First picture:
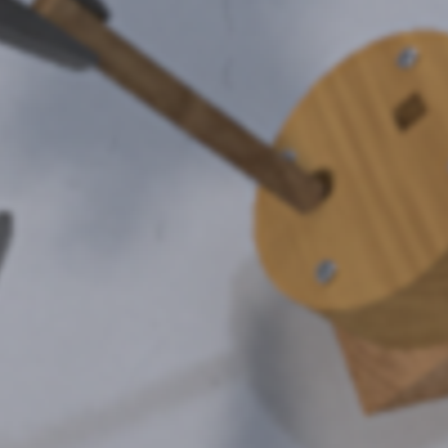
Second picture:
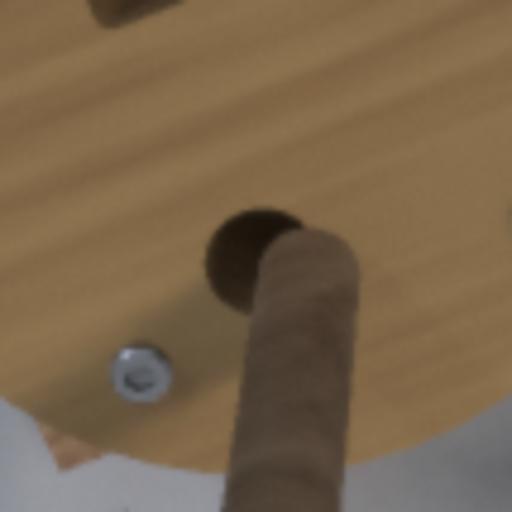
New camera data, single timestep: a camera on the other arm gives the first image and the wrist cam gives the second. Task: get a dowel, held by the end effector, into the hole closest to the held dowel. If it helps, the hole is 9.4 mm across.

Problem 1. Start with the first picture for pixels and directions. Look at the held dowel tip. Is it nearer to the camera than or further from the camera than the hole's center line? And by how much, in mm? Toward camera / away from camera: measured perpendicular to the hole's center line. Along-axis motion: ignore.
nearer, 2 mm
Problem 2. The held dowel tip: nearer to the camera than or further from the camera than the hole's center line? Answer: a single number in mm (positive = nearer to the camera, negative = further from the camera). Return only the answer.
2
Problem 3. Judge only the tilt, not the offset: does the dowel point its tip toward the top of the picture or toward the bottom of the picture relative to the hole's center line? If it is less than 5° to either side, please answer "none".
none
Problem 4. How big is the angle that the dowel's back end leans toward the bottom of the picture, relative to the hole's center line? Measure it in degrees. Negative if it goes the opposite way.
-1
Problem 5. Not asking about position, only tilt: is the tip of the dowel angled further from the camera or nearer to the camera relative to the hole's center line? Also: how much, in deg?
nearer, 1°
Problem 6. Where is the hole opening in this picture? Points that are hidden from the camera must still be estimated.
(317, 187)
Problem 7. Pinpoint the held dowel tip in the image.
(312, 199)
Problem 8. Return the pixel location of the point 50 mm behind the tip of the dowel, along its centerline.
(145, 79)
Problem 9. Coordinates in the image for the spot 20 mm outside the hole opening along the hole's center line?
(255, 145)
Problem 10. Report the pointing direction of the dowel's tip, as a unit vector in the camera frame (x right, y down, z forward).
[0.63, 0.54, 0.55]
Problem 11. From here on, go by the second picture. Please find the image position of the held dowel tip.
(310, 270)
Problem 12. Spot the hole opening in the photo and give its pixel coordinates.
(263, 263)
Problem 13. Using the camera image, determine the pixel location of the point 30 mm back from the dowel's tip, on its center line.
(289, 440)
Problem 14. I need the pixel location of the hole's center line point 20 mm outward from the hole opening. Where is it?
(255, 371)
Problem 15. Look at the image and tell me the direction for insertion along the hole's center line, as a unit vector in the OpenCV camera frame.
[-0.02, -0.33, 0.94]
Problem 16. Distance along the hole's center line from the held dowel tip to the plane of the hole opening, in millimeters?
1 mm
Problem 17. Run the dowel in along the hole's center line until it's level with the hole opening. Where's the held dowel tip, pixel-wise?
(310, 263)
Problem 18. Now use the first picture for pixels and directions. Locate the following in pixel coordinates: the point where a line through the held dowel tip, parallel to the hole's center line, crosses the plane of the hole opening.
(316, 202)
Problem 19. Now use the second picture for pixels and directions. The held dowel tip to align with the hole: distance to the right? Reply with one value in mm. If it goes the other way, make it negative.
-4
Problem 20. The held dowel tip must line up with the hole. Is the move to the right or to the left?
left
